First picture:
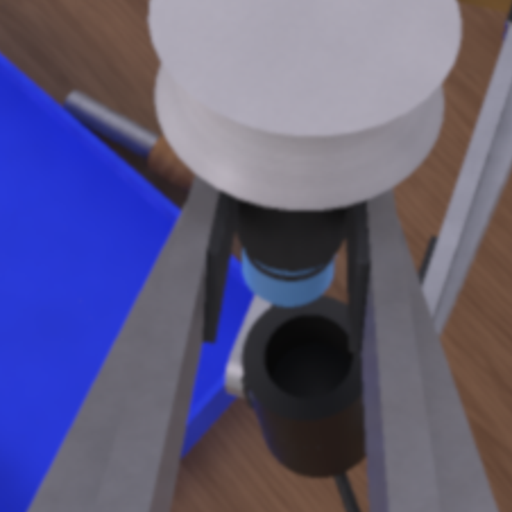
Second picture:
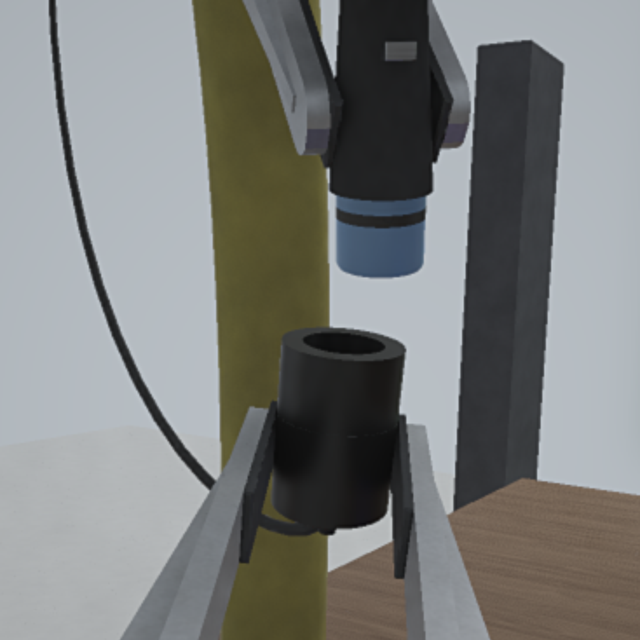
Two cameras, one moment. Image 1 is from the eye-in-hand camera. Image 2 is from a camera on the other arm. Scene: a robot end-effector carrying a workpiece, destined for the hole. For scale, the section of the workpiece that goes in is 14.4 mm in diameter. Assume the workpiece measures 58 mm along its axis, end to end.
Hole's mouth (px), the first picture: (308, 355)
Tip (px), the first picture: (288, 268)
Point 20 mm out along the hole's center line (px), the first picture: (298, 304)
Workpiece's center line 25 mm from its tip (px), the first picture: (294, 174)
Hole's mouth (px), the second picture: (344, 342)
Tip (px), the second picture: (379, 265)
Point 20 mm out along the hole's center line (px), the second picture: (354, 228)
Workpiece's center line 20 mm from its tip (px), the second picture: (381, 139)
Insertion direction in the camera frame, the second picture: [-0.09, 0.94, 0.33]
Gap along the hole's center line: 15.4 mm
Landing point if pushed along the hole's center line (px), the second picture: (370, 356)
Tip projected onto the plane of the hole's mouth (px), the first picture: (296, 309)
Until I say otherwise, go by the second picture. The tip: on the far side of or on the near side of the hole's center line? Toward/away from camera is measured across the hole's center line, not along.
Near side
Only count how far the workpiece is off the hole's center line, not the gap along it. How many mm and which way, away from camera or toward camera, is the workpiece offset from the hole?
7.1 mm toward the camera.
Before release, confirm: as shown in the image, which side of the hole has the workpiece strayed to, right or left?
Right
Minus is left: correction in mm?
-4.8 mm
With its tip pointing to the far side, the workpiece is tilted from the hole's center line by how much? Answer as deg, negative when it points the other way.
7
